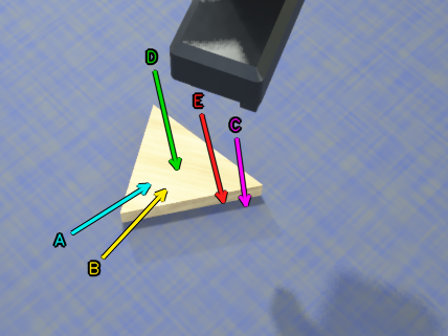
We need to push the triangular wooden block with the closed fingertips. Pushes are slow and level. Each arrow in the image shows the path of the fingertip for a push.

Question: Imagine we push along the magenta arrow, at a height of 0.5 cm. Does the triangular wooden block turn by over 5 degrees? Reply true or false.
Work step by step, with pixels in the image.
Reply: The push goes from (236, 139) to (245, 204).
In the image, it goes mostly down.
The center of mass is at (178, 171).
The push's line passes right of the center of mass.
Pushing down, right of the center of mass, turns it clockwise.
Answer: true
